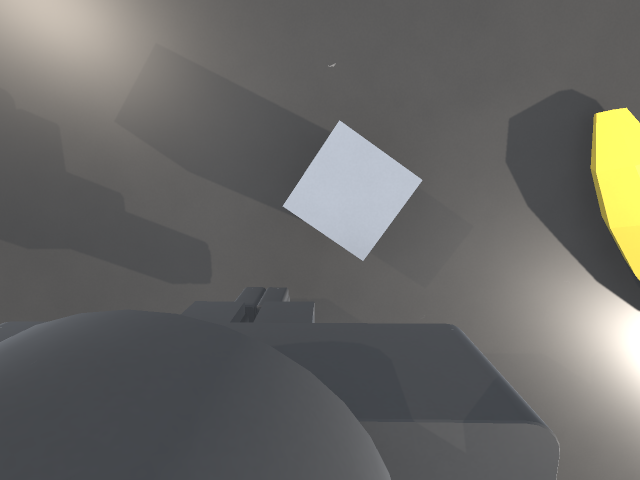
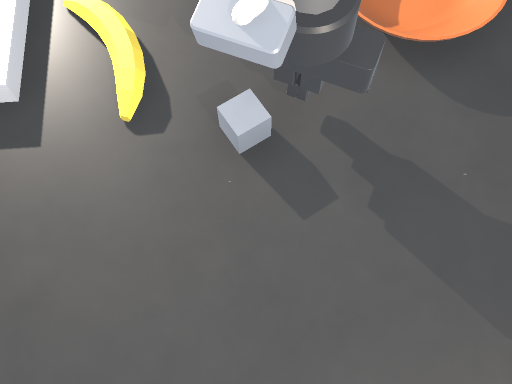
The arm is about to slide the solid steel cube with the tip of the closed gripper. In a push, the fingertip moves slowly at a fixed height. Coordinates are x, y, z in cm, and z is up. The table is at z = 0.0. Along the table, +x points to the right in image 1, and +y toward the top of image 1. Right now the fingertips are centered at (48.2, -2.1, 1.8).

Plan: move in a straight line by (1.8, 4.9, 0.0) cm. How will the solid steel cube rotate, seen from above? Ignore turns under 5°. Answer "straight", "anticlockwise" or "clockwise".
clockwise
